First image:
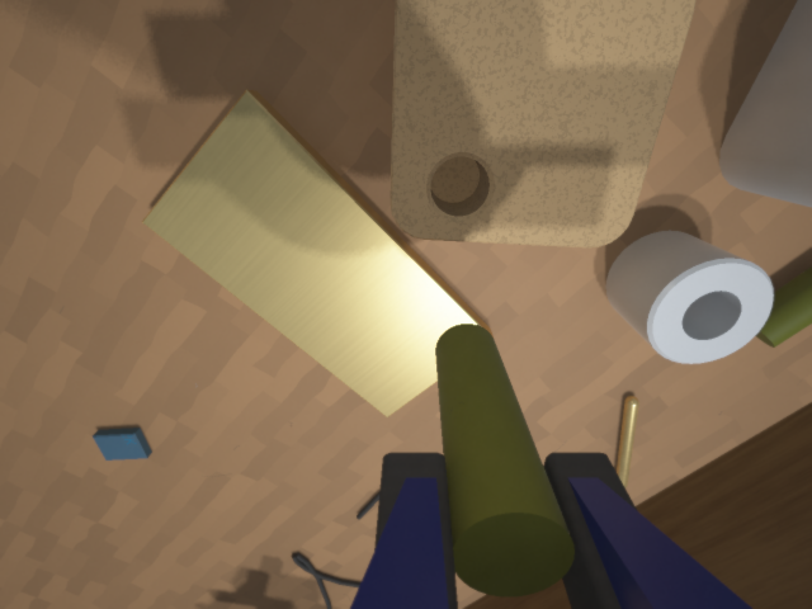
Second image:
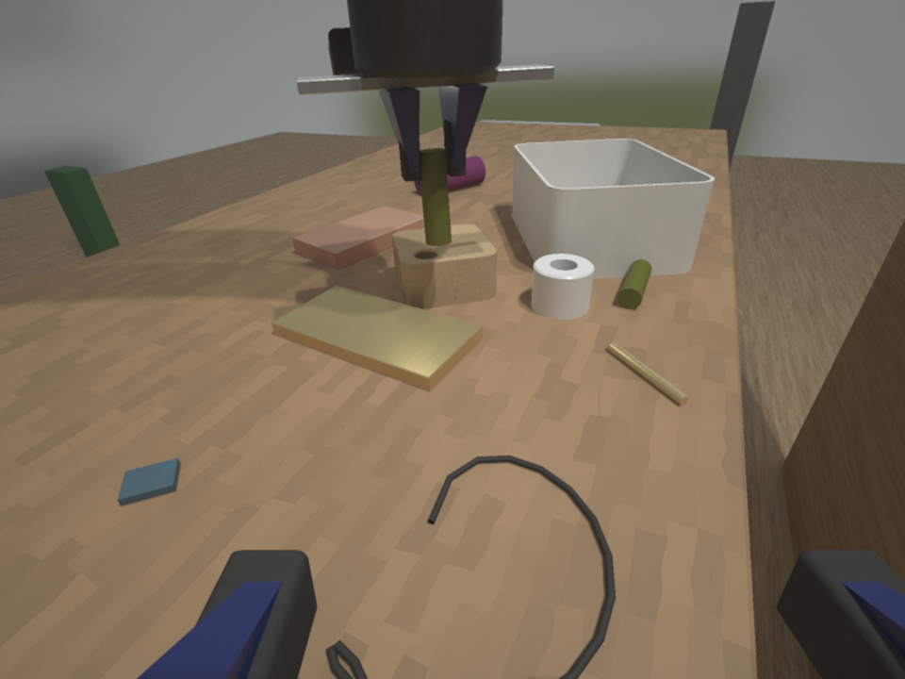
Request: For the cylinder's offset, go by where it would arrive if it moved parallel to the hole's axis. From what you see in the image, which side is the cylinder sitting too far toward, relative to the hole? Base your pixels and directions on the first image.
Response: The left

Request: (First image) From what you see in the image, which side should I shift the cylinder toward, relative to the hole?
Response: The right

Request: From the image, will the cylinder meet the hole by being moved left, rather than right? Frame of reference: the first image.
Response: No

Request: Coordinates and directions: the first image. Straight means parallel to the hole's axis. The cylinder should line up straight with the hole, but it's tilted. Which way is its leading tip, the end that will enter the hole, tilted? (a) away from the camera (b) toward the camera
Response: a

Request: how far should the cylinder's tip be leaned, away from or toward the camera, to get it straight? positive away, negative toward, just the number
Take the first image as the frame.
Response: -4°

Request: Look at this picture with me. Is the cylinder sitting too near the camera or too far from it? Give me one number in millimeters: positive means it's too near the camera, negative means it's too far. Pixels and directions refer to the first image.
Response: -35.5 mm

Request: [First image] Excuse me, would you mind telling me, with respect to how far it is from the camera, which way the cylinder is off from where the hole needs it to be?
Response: Too far from the camera
